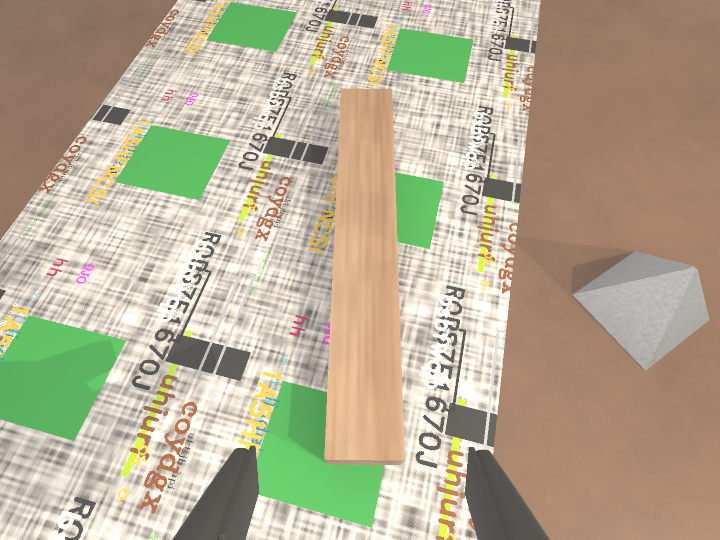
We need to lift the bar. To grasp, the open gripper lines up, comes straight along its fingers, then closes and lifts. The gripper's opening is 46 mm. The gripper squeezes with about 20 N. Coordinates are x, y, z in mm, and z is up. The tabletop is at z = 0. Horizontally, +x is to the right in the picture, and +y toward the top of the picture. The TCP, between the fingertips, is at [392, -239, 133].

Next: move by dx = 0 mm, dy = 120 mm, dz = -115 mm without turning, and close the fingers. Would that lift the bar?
Yes.

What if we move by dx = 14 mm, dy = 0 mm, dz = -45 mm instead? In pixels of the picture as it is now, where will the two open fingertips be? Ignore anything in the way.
[334, 479] and [482, 480]

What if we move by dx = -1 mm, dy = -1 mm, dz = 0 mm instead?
[250, 472] and [460, 473]

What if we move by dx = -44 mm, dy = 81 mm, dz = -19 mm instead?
[168, 215] and [301, 215]

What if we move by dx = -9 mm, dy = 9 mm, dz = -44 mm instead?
[260, 448] and [405, 449]

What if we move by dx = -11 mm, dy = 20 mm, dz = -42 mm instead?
[258, 410] and [399, 411]

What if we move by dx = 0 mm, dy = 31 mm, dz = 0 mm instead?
[271, 333] and [452, 334]

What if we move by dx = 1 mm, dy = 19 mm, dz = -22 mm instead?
[285, 402] and [447, 403]

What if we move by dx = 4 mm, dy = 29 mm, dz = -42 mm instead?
[305, 381] and [442, 382]
